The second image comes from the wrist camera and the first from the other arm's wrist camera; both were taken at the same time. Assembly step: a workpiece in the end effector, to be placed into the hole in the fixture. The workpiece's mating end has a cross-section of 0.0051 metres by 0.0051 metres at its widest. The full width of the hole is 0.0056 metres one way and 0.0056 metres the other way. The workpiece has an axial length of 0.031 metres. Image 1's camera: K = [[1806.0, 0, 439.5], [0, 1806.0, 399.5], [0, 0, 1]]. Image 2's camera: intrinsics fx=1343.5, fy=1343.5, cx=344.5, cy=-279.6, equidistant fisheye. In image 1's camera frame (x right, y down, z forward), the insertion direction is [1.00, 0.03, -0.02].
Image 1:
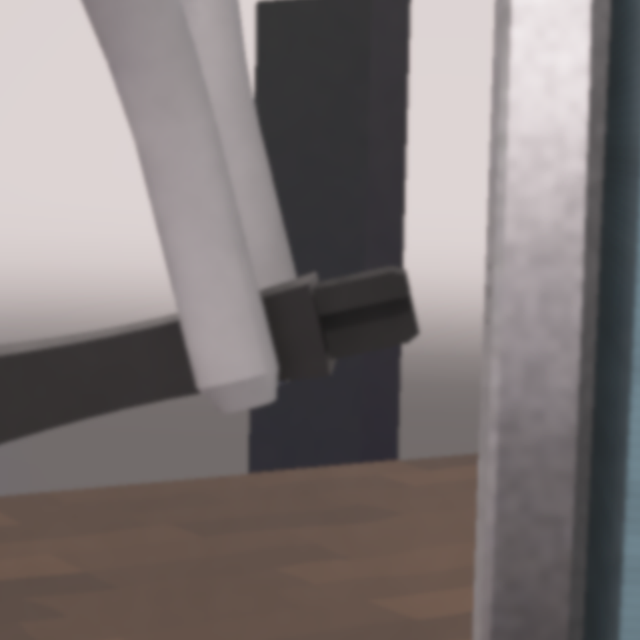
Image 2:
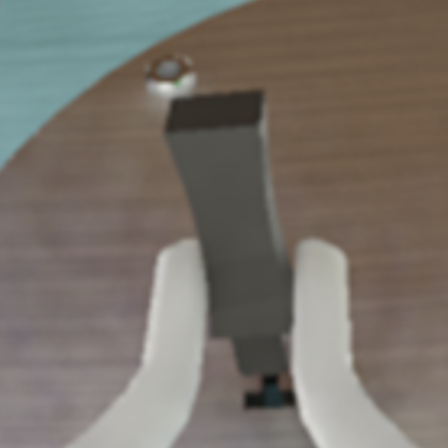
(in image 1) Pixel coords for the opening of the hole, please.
(488, 305)

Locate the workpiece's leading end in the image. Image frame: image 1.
(413, 302)

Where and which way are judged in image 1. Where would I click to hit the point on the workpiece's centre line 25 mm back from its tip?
(50, 382)

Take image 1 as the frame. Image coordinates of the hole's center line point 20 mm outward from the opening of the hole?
(190, 295)

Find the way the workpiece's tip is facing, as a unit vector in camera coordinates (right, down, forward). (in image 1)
[0.98, -0.21, -0.01]

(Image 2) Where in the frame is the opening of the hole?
(270, 386)

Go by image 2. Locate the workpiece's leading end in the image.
(266, 361)

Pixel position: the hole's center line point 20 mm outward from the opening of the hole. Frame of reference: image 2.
(245, 274)

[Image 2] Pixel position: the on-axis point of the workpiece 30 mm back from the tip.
(216, 117)

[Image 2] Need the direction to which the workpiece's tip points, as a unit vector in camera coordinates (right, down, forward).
[0.12, 0.96, 0.27]

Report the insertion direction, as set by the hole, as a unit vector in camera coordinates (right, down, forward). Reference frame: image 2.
[0.07, 0.87, 0.49]

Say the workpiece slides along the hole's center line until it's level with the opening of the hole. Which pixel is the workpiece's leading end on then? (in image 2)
(272, 386)

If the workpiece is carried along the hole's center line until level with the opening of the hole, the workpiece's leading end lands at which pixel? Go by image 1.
(488, 305)

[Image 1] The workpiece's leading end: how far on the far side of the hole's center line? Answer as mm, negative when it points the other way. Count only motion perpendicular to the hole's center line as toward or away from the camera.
0.2

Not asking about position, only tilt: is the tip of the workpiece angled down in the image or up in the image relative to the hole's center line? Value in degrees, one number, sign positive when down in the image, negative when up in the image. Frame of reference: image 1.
-14

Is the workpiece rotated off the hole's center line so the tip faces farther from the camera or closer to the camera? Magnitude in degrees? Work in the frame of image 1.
Farther, 1°
